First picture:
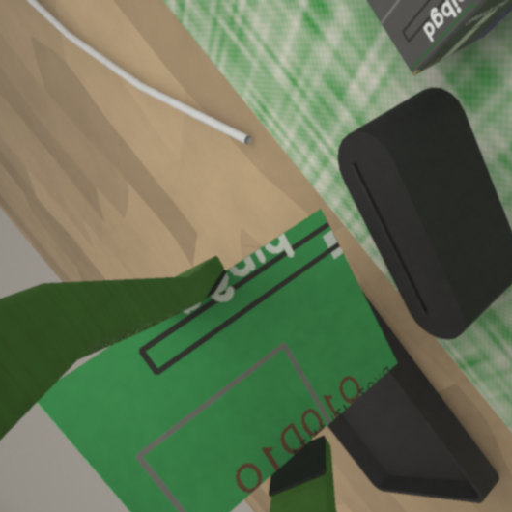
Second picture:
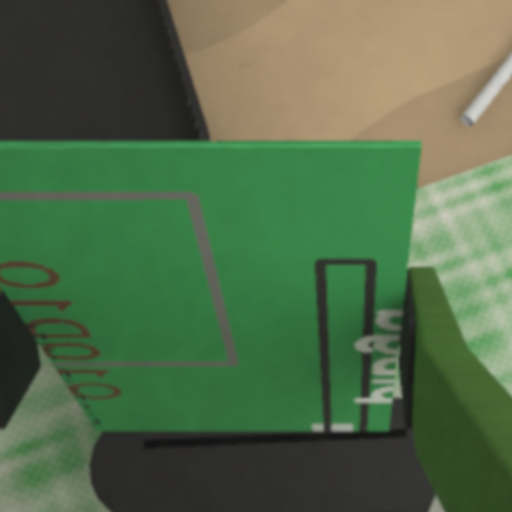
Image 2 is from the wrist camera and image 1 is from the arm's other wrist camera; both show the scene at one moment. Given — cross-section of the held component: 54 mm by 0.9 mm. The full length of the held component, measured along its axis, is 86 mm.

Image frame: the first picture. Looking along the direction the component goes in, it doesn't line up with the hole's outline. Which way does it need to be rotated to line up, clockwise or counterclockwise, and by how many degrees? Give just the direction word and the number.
counterclockwise 2.6

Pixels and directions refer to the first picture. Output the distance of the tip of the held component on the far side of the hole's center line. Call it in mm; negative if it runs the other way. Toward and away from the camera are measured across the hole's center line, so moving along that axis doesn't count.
-3

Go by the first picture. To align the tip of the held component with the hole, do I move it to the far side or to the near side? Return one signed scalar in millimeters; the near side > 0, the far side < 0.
-3

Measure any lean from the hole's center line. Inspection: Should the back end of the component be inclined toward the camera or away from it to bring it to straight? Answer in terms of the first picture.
The back end should be inclined 3.1° toward the camera.

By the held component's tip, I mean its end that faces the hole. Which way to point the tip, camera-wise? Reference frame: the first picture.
Away from the camera.
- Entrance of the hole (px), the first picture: (391, 242)
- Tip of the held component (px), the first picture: (361, 290)
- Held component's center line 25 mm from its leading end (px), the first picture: (300, 338)
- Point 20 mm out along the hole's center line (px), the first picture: (350, 274)
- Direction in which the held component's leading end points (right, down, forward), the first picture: [0.72, -0.57, 0.39]
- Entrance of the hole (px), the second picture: (274, 437)
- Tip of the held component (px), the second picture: (242, 428)
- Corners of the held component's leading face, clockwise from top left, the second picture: (105, 426), (381, 426), (381, 431), (104, 431)
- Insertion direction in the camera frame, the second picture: [0.00, 0.45, 0.89]
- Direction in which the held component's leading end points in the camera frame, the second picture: [0.00, 0.50, 0.86]
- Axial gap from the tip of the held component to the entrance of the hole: 23 mm
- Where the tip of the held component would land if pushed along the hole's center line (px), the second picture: (253, 461)
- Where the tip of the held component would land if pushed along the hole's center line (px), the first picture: (407, 253)
